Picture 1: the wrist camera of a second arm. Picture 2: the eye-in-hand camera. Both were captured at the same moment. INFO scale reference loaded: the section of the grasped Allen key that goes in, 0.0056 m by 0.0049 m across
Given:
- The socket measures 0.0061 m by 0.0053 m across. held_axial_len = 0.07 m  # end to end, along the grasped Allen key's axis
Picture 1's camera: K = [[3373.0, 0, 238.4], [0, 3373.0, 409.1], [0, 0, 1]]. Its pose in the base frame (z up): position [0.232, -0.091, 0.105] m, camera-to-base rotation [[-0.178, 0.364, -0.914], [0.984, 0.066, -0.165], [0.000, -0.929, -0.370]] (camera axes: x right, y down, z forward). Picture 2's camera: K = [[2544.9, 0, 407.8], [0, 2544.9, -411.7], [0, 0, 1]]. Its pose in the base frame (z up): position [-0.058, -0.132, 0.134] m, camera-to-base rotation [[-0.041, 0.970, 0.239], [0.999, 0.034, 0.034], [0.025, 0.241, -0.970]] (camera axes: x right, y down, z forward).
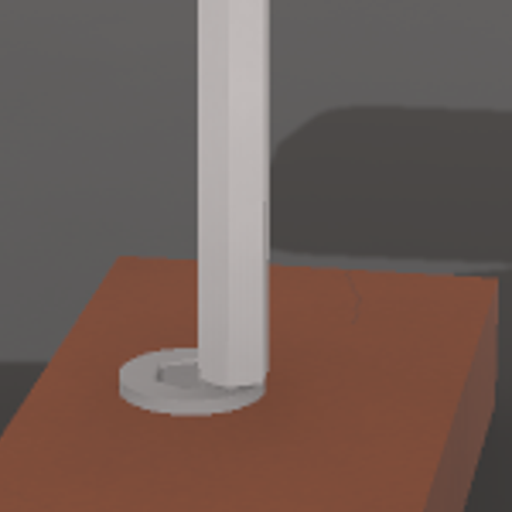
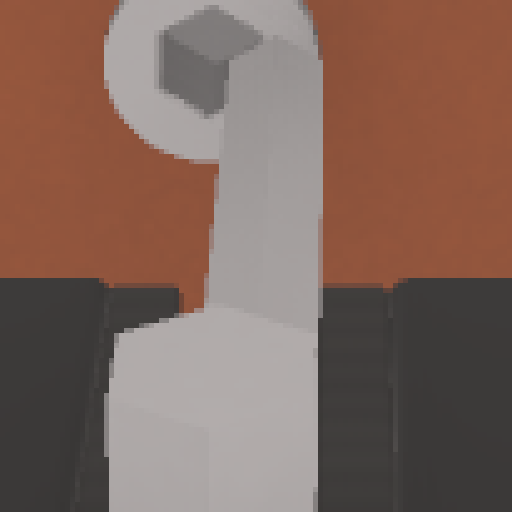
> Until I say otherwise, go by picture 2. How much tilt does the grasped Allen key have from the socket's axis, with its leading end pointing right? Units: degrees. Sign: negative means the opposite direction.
0

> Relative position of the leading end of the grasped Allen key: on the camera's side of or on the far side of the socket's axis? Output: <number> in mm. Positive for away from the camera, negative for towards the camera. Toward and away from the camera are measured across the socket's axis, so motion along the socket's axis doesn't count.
+0.7

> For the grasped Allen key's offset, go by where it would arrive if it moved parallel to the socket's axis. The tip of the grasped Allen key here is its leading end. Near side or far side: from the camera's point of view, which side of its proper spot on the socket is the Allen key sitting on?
Far side
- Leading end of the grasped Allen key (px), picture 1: (233, 378)
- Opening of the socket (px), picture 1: (191, 373)
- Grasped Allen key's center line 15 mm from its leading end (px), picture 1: (234, 189)
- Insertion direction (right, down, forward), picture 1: [0.00, 0.93, 0.37]
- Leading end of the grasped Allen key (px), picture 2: (276, 82)
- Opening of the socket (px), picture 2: (211, 63)
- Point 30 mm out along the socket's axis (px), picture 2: (173, 377)
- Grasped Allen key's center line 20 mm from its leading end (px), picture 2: (265, 274)
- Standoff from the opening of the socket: 0.2 mm
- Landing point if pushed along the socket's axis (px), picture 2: (276, 81)
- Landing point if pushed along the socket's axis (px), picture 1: (233, 380)
